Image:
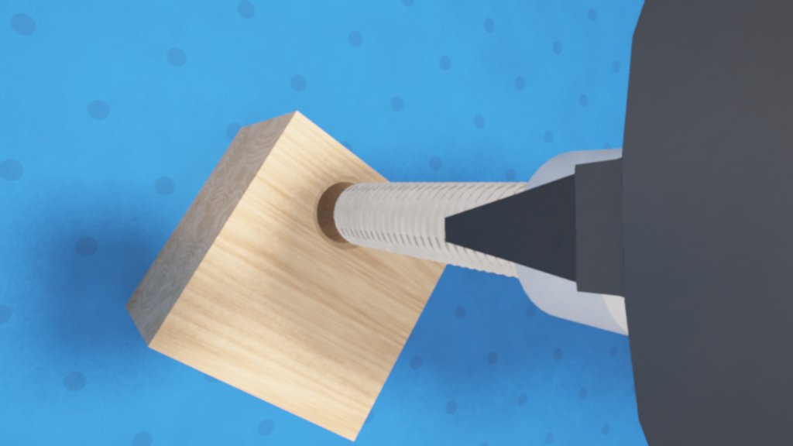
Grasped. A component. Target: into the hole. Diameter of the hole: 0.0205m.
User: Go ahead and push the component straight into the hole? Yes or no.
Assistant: Yes. It's lined up and straight, so push it straight in.
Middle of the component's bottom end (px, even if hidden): [361, 213]
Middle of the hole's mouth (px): [347, 212]
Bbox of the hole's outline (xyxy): [319, 181, 374, 243]
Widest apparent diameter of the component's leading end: 57 px
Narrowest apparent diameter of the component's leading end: 51 px
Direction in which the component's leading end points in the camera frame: [-0.51, -0.06, 0.86]
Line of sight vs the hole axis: 26°
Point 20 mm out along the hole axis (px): [376, 215]
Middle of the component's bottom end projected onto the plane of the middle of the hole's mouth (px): [347, 212]
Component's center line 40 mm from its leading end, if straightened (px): [432, 221]
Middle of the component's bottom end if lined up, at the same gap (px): [361, 214]
